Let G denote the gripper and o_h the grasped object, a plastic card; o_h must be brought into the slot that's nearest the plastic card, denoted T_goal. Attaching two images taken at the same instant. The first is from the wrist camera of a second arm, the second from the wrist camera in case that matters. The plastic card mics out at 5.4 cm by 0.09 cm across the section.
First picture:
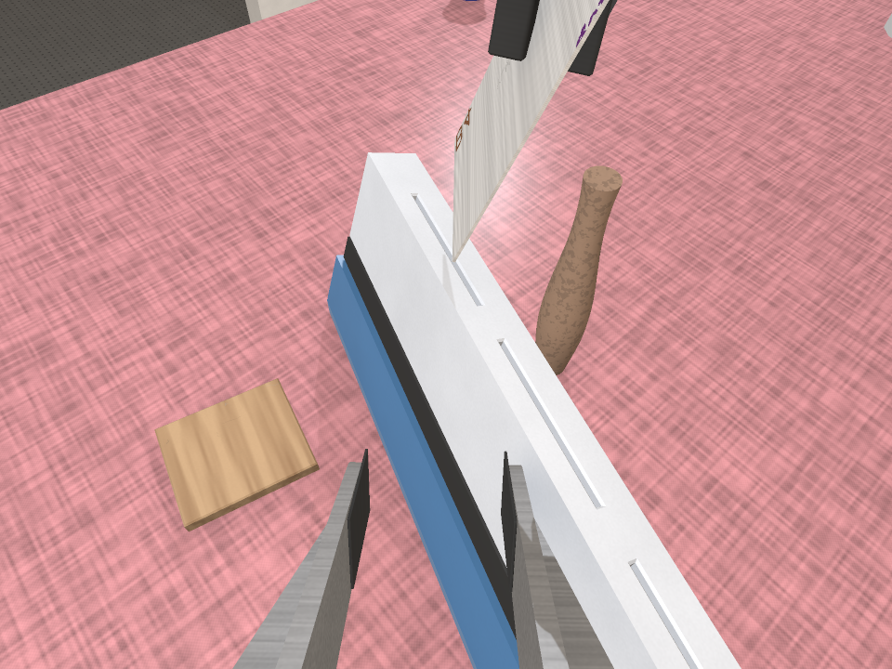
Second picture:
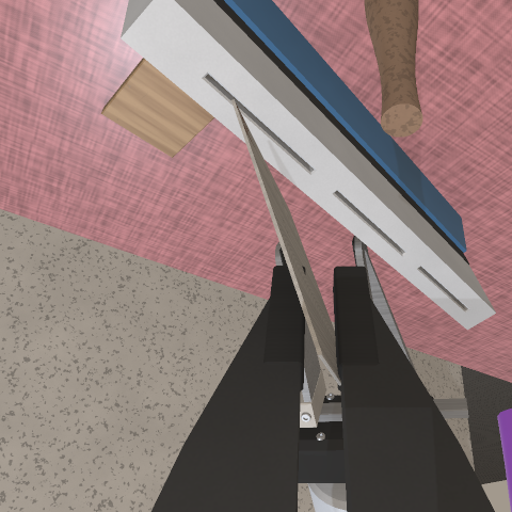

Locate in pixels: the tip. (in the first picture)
(454, 196)
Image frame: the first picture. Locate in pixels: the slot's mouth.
(445, 245)
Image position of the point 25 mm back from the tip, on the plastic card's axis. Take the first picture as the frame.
(486, 133)
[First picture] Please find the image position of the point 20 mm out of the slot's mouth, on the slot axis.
(463, 196)
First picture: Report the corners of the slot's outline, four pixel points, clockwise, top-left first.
(413, 195), (418, 195), (481, 302), (477, 302)
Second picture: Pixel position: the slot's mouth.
(264, 128)
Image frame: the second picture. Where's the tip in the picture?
(264, 162)
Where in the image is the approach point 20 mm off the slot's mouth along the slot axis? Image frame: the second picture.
(271, 159)
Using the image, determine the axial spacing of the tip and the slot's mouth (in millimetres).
20
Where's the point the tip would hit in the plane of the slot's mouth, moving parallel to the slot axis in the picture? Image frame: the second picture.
(258, 132)
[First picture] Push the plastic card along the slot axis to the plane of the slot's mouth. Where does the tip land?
(437, 244)
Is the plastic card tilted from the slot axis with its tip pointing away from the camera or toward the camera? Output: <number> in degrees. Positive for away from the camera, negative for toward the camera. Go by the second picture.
-8
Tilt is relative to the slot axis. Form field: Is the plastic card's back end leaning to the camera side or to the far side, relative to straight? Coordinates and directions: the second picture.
The back end leans 8° to the far side.
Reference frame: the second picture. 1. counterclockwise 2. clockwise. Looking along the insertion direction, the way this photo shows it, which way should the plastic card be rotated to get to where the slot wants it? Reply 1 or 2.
1
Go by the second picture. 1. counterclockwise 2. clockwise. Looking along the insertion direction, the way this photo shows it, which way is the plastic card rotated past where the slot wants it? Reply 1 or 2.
2
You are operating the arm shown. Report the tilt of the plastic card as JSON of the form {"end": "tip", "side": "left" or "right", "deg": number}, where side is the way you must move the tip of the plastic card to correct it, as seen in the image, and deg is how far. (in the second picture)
{"end": "tip", "side": "right", "deg": 6}
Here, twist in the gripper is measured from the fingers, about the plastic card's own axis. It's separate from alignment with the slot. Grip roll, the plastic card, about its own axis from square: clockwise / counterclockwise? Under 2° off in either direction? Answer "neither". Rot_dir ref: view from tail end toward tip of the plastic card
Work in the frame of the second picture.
counterclockwise
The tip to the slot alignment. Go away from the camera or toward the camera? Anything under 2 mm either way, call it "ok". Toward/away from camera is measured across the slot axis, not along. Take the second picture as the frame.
ok
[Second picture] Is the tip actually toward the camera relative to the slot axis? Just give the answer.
no
